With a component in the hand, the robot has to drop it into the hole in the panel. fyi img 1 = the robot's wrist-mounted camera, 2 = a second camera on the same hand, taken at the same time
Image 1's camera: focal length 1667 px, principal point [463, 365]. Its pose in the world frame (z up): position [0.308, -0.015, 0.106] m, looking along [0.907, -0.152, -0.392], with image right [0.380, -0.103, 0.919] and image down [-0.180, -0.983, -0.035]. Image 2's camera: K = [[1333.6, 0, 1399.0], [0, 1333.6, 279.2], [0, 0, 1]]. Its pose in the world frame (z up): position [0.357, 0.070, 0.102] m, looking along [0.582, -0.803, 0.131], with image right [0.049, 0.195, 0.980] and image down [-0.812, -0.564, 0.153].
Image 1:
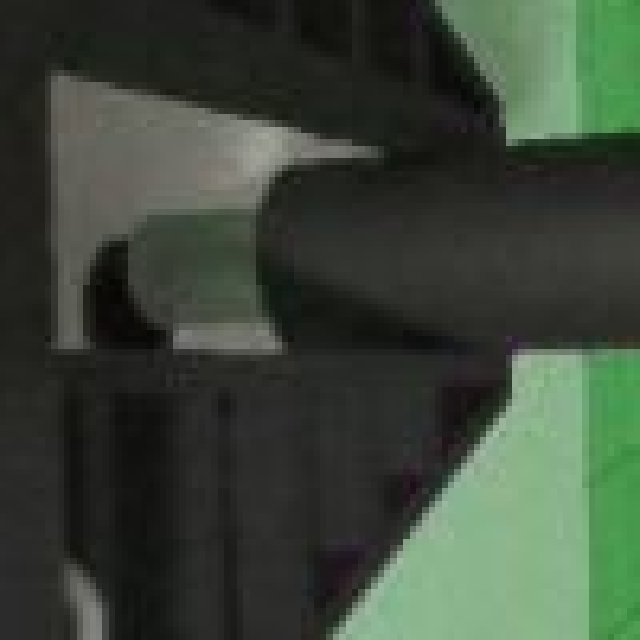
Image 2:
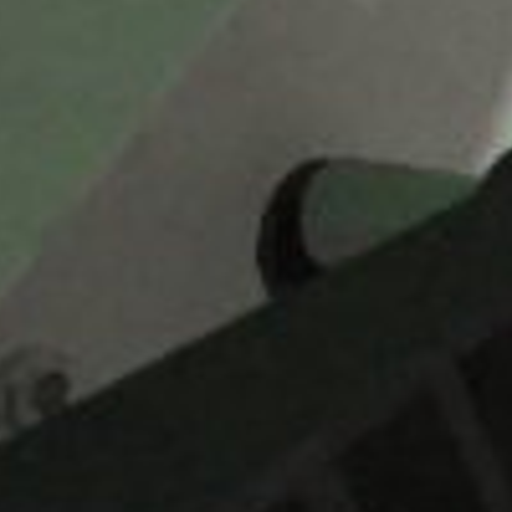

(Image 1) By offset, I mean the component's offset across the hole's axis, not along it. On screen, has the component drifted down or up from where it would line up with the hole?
Up
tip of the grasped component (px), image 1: [146, 272]
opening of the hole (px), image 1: [129, 315]
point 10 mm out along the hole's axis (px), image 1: [241, 309]
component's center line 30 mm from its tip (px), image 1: [506, 248]
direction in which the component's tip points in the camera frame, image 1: [-0.92, 0.04, 0.39]
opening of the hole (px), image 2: [314, 235]
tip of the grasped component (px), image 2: [322, 209]
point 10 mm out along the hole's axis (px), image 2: [450, 255]
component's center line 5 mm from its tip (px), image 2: [392, 219]
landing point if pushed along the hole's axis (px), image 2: [299, 205]
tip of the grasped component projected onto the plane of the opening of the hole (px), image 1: [128, 273]

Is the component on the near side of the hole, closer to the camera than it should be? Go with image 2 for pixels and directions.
Yes

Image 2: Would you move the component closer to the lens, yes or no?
No

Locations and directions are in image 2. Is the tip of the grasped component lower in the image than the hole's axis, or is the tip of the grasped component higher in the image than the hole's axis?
higher
